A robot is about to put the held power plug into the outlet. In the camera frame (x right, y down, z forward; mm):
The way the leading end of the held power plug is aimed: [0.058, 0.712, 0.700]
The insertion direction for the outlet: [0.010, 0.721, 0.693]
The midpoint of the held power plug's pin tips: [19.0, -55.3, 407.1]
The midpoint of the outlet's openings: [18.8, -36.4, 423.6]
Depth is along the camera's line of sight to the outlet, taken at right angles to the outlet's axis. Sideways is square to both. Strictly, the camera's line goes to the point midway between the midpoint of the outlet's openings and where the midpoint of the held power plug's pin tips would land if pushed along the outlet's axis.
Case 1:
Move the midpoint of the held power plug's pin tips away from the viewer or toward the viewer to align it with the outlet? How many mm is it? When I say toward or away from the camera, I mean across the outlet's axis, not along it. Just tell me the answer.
toward, 1.3 mm

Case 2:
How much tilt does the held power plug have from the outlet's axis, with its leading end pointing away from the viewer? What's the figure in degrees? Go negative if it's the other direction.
1

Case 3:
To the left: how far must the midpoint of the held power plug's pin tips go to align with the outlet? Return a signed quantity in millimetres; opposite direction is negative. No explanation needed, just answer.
0.4

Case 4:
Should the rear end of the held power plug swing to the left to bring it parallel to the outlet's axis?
no
